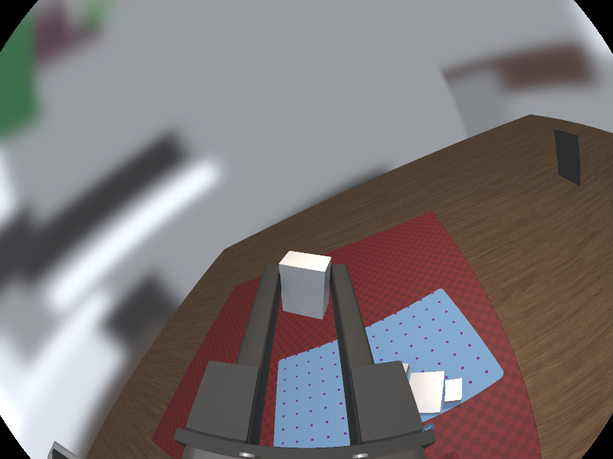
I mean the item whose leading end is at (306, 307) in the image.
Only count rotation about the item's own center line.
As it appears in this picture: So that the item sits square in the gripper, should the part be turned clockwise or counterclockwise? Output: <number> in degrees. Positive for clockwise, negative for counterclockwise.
-18
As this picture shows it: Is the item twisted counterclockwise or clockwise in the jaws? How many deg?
Clockwise, 18°
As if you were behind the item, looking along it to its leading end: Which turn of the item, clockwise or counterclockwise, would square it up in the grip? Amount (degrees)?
Counterclockwise, 18°
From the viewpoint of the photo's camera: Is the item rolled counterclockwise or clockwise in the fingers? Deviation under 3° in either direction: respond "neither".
Clockwise
